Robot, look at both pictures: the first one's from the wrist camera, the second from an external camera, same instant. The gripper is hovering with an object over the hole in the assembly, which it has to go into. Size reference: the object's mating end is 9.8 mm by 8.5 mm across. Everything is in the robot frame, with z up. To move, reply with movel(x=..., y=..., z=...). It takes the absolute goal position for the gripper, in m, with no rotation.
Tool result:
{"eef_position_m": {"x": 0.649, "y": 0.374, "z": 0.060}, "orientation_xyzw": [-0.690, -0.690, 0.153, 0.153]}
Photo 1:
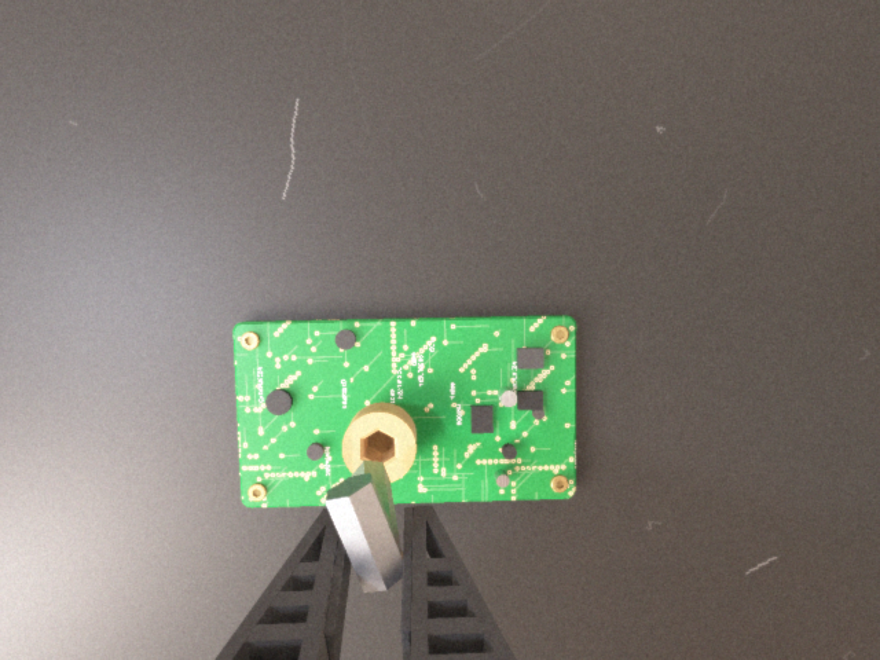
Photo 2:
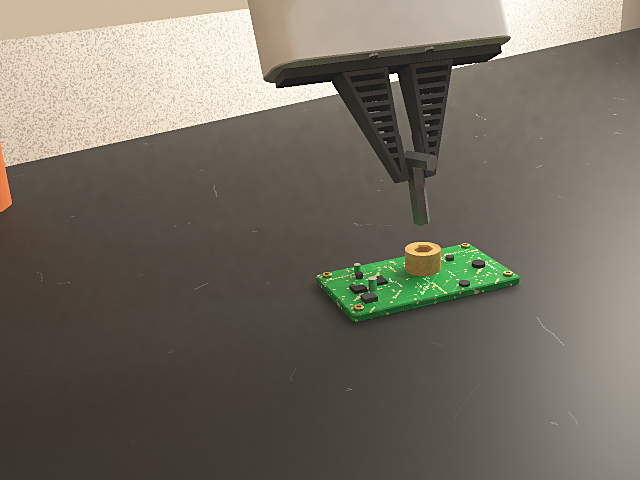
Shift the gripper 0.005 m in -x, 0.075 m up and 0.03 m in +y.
movel(x=0.644, y=0.404, z=0.135)
